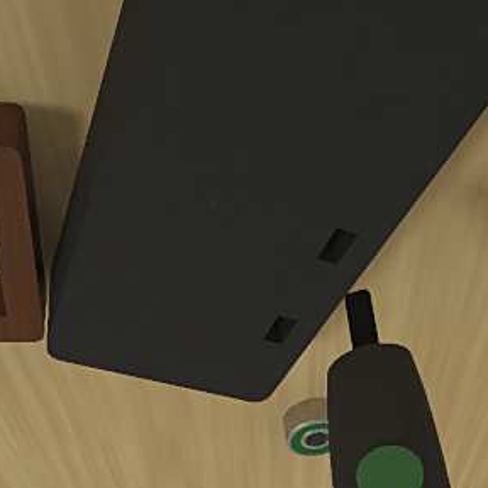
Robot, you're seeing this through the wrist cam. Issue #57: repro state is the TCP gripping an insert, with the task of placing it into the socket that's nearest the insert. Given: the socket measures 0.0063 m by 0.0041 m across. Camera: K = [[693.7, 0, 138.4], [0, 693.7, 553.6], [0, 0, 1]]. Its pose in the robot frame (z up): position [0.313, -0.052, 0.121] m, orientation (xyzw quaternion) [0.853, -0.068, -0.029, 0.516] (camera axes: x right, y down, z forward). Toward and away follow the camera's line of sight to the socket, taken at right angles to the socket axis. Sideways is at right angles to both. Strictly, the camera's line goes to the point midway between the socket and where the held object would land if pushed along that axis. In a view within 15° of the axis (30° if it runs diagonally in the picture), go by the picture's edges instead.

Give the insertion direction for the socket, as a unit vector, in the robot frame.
[0.00, 0.00, -1.00]
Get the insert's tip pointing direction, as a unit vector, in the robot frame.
[0.00, 0.17, -0.99]
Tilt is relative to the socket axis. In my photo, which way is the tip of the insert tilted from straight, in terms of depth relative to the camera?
Toward the camera
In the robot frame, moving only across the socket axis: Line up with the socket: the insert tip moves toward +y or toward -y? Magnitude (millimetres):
+y, 1 mm
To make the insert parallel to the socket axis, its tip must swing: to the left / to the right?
left
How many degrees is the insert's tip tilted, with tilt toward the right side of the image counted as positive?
3°
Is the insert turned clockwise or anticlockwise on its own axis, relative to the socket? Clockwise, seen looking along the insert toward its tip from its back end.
anticlockwise
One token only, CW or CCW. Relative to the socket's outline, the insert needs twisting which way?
CW
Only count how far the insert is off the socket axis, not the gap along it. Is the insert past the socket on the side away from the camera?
Yes
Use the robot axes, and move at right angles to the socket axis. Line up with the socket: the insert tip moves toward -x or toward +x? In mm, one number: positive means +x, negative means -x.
-1
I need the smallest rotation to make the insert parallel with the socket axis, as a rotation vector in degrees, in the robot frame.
[-10, 0, 0]
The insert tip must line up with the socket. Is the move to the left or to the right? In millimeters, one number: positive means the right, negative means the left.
-1
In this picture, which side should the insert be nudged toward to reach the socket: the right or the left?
It should be nudged toward the left.
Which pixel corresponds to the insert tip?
(357, 300)
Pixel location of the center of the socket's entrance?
(337, 246)
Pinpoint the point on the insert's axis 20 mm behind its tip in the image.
(376, 409)
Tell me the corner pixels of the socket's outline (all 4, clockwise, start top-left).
(337, 227), (358, 234), (337, 264), (316, 258)
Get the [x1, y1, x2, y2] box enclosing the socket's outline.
[316, 227, 358, 264]
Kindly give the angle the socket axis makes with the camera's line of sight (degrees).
41°
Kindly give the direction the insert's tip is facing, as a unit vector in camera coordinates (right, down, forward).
[-0.05, -0.95, 0.31]
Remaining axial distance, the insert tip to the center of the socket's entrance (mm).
12 mm
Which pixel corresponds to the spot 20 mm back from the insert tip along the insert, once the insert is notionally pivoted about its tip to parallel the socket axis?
(379, 396)
